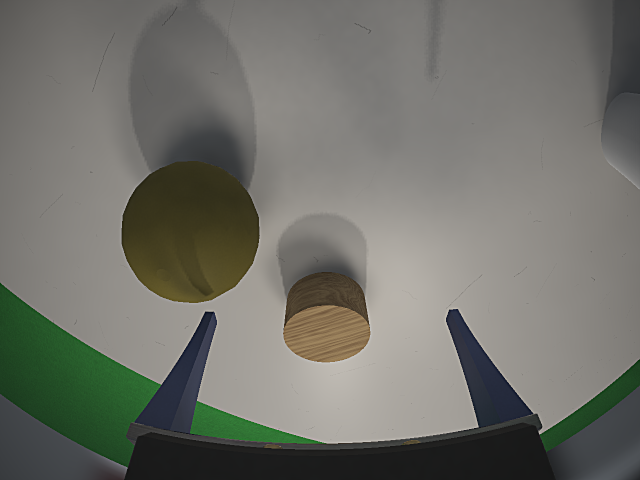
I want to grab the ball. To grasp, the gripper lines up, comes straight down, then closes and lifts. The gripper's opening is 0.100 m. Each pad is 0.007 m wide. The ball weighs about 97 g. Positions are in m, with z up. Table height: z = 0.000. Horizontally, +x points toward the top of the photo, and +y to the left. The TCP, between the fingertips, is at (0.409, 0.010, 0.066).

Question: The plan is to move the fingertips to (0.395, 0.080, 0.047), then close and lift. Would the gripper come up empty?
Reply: Yes

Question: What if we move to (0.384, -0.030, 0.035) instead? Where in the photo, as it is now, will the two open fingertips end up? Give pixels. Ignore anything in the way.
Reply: (310, 310) and (481, 303)

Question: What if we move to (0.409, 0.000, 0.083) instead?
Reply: (229, 348) and (480, 341)

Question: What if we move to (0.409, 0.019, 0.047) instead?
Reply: (207, 287) and (417, 287)

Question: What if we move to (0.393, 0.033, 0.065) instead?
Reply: (179, 337) and (391, 341)

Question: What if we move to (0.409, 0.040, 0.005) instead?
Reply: (193, 241) and (363, 240)

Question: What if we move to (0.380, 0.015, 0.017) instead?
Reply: (236, 293) and (402, 293)

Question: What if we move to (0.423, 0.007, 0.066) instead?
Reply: (216, 293) and (462, 290)
